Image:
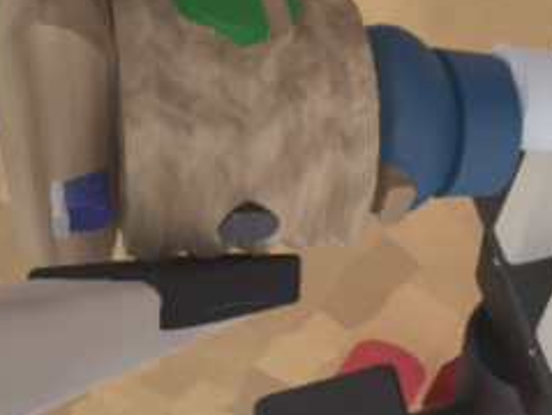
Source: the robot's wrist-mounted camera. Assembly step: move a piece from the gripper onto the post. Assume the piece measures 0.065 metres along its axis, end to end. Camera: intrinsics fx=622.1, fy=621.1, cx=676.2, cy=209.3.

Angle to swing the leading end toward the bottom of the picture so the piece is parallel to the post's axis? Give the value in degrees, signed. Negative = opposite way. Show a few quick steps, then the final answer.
Leading end at (487, 125)
50 mm back along its center line: (154, 113)
If it were straight, that would be at (153, 98)
The difference has a component of 14.9 px toward the bottom of the picture
At about 7.2 px/mm, that's 14.9 / 7.2 = 2.1 mm
Its tail end leans asin(2.1 / 50) = 2° that way, so its leading end points toward the top of the picture
So: 2

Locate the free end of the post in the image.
(492, 94)

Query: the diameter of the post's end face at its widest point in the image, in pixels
85 px

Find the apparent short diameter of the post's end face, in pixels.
40 px

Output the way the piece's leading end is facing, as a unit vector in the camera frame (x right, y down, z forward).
[0.72, -0.06, 0.69]

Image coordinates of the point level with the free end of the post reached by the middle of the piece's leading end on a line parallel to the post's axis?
(493, 126)
